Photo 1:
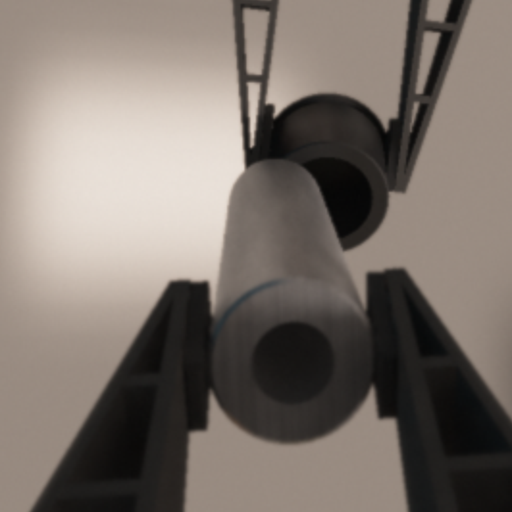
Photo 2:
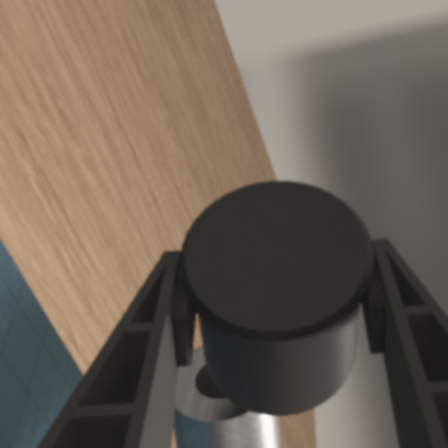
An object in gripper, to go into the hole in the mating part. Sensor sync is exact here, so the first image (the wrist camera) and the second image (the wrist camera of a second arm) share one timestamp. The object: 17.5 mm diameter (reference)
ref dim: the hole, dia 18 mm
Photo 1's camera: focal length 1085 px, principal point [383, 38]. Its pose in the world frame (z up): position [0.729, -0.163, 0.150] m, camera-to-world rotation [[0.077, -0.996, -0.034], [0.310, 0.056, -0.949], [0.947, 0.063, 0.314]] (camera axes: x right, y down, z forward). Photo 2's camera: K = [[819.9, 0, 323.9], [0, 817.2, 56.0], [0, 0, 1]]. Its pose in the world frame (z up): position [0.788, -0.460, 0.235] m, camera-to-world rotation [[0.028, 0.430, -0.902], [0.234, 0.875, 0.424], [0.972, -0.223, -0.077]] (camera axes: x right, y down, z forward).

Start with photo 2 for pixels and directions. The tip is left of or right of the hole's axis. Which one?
Left

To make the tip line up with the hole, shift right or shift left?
Right

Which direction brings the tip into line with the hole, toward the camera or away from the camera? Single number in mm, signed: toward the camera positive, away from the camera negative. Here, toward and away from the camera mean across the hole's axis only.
-0.5

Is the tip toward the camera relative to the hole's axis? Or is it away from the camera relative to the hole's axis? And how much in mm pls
Toward, 0.5 mm

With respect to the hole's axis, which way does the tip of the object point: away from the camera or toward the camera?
Away

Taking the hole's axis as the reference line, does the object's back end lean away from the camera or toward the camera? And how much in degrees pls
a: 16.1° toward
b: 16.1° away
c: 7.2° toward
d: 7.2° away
a
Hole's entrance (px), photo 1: [327, 199]
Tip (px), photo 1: [275, 205]
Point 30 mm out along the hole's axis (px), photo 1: [327, 276]
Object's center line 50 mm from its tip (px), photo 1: [282, 266]
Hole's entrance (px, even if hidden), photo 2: [280, 343]
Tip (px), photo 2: [221, 378]
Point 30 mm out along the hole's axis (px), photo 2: [284, 430]
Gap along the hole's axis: 7.6 mm
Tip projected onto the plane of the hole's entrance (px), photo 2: [217, 354]
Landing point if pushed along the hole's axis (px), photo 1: [276, 188]
